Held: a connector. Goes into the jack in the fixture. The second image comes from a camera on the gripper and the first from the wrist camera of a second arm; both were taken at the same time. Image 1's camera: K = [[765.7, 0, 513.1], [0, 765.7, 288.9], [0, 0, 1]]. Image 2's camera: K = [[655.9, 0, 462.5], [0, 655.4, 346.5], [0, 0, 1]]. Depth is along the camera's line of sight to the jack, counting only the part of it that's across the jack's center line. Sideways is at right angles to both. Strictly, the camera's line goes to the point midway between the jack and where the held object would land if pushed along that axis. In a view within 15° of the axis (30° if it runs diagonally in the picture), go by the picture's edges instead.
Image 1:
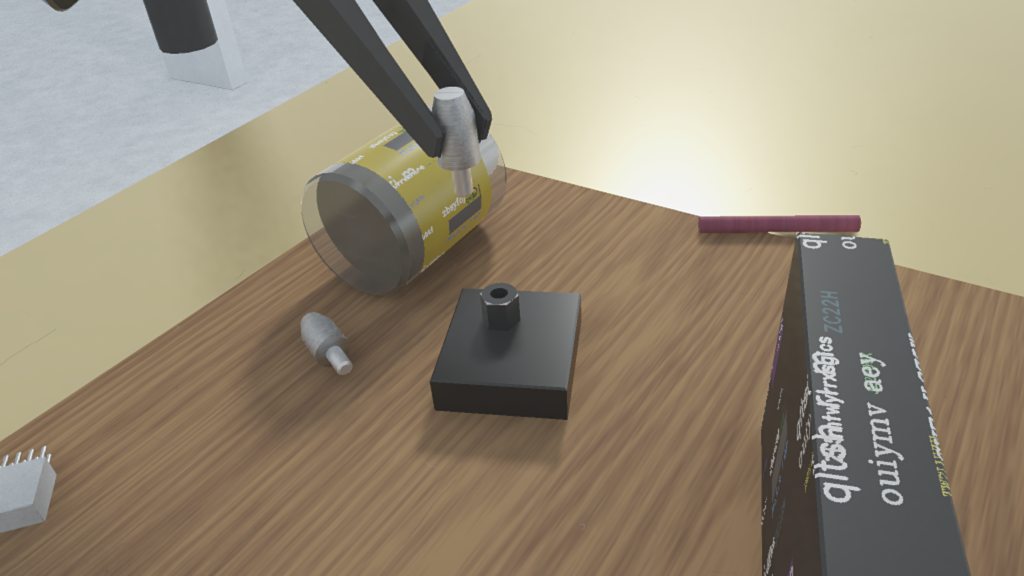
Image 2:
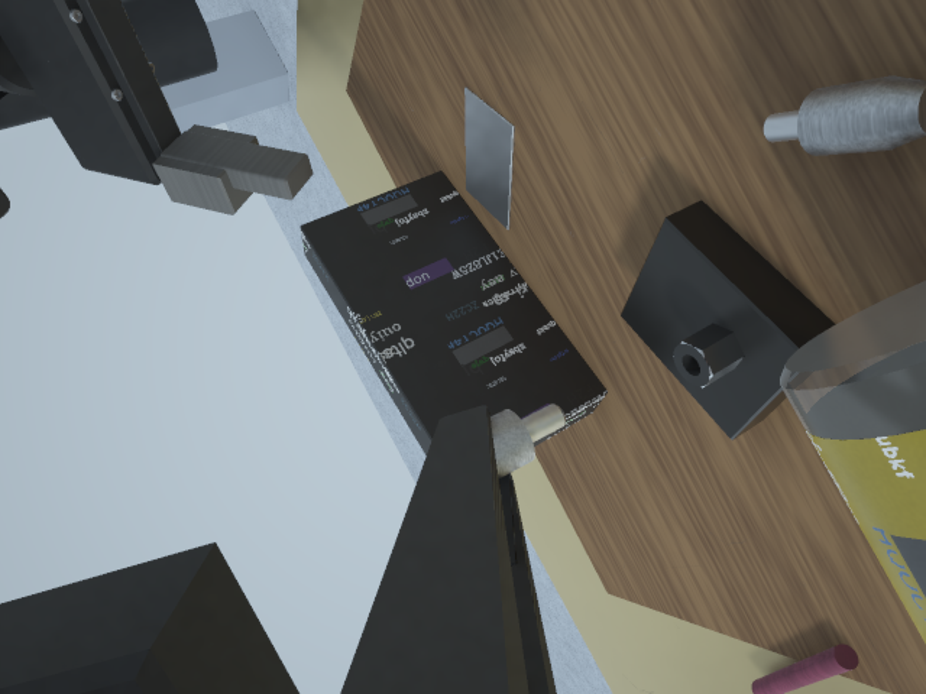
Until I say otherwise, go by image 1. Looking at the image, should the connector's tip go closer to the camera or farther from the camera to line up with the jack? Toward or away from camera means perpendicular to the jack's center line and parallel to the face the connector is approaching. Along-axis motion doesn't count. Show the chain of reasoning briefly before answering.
Image 1: tip at (464, 193), jack at (499, 293)
Image 2: tip at (560, 413), jack at (691, 365)
Let g be the gap along the axis, d the offset away from image 1's camera, and s the offset to the right in image 1
s ≈ -7.4 mm
In image 1 it looks 30.0 mm out along the axis: 0.8 g + 0.6 d + 0.01 s = 30.0
In image 2 it looks 28.6 mm out along the axis: 0.82 g - 0.28 d + 0.51 s = 28.6
Solving: g = 38.9 mm, d = -1.7 mm
Final answer: Farther
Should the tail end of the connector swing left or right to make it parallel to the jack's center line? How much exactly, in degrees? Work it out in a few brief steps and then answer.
Tip at (464, 193)
30 mm back along its center line: (449, 97)
If it were straight, that would be at (453, 95)
The difference has a component of 3.6 px left
At about 3.73 px/mm, that's 3.6 / 3.73 = 1.0 mm
Its tail end leans asin(1.0 / 30) = 2° that way, so its tip points right
Final answer: 2° right
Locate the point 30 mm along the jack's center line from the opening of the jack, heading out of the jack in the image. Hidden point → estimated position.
(491, 213)
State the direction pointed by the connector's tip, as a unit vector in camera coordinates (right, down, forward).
[0.09, 0.78, 0.62]
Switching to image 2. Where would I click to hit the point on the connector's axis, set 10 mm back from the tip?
(522, 433)
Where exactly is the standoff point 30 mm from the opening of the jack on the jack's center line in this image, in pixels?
(595, 421)
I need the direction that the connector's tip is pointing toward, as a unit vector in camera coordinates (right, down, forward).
[0.86, -0.38, 0.34]
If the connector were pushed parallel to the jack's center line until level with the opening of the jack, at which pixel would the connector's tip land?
(690, 339)
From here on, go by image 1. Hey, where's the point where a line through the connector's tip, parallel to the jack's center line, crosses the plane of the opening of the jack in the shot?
(476, 299)
